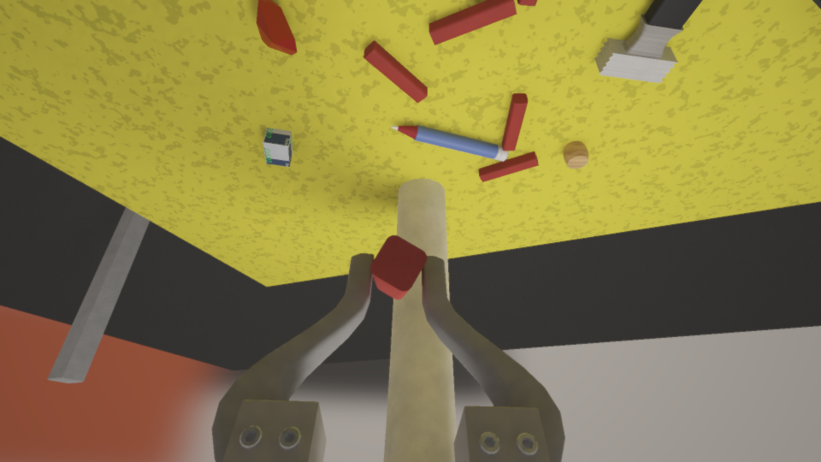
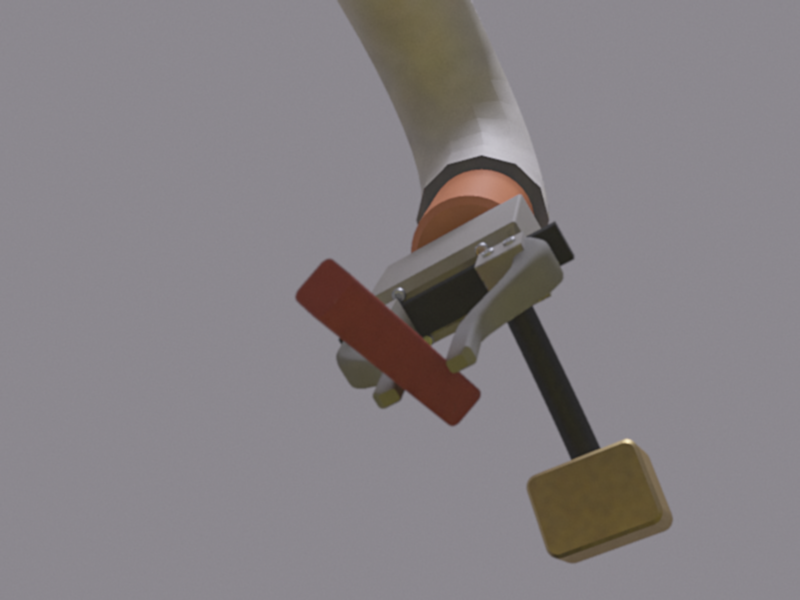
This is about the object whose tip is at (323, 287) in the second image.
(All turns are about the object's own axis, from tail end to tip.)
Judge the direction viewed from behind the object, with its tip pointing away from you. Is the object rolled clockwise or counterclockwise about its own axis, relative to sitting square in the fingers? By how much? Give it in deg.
clockwise, 28°
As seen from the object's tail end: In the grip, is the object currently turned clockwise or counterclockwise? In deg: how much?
clockwise, 28°
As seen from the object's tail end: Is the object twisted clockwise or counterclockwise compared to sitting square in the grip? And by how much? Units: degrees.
clockwise, 28°
